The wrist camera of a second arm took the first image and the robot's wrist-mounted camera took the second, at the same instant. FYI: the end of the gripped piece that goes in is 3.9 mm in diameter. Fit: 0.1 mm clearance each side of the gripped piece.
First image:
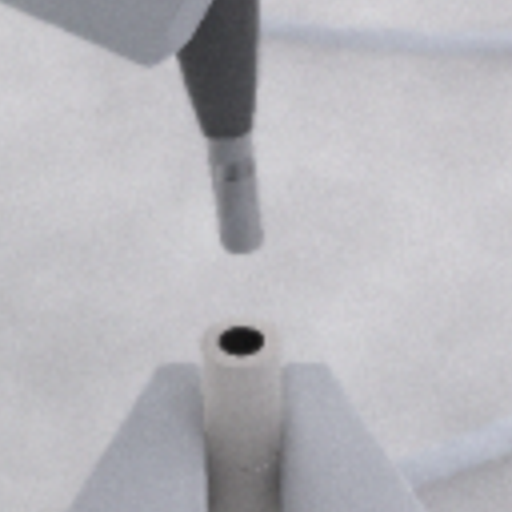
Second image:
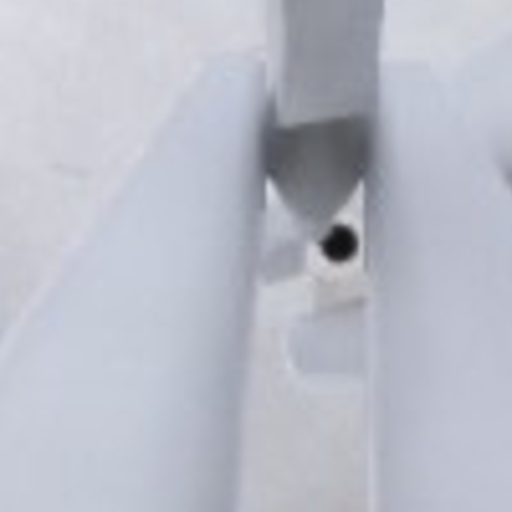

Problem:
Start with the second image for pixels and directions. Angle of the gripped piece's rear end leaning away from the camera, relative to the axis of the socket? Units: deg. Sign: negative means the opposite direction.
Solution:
-5
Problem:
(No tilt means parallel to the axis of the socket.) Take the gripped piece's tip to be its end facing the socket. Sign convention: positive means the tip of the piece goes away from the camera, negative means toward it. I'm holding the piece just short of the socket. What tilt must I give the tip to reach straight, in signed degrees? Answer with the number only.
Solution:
-5
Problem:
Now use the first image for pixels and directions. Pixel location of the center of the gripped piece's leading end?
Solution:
(242, 244)
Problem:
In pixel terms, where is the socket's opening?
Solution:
(241, 341)
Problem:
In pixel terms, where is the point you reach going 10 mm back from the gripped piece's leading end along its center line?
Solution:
(229, 143)
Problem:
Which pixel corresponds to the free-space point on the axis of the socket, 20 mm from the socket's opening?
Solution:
(237, 144)
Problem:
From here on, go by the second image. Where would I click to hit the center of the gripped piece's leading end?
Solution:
(313, 224)
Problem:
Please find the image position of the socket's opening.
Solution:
(338, 243)
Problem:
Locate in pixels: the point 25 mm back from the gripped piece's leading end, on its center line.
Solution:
(316, 163)
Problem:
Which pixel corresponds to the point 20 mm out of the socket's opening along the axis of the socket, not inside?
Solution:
(339, 183)
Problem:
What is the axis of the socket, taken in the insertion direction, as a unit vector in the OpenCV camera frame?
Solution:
[0.02, 0.50, 0.87]
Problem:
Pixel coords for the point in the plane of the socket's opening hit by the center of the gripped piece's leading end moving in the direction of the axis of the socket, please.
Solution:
(315, 248)
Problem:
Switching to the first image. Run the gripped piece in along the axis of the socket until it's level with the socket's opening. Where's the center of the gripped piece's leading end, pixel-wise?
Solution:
(244, 323)
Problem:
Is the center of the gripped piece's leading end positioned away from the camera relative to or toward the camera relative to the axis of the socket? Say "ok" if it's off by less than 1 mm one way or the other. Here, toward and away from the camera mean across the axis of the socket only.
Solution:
Away
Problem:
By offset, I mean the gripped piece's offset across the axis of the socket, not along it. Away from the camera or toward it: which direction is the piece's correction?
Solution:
Toward the camera.
